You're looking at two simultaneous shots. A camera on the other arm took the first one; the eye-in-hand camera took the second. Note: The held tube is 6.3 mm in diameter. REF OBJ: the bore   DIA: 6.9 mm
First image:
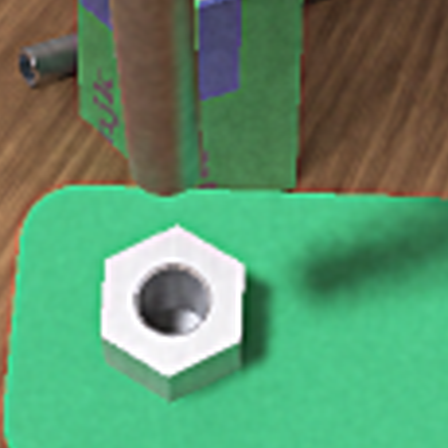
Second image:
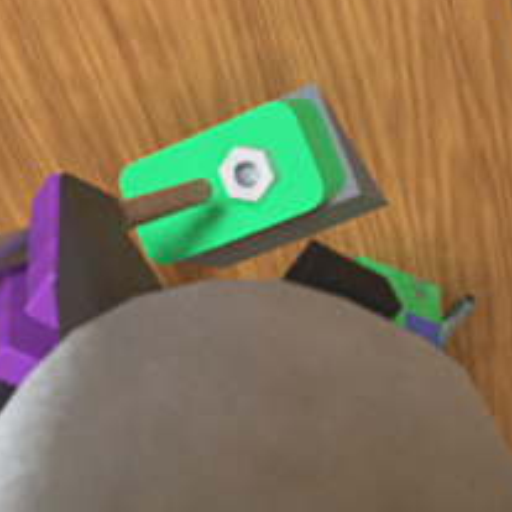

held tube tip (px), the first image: (166, 162)
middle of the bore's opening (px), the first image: (172, 299)
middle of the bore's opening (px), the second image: (245, 174)
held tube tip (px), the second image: (201, 190)
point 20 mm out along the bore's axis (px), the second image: (219, 182)
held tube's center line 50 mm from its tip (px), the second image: (105, 221)
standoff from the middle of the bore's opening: 31.9 mm
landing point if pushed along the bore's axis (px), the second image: (244, 176)
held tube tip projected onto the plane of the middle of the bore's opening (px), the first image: (177, 295)

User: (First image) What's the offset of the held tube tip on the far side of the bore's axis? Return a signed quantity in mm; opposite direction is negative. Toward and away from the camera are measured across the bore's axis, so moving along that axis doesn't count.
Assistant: 0.4

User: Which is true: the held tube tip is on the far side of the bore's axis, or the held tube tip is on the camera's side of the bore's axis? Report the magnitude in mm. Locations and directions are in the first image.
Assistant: far side, 0.4 mm

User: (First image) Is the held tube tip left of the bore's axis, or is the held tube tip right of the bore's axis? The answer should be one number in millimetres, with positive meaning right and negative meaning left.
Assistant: 0.5
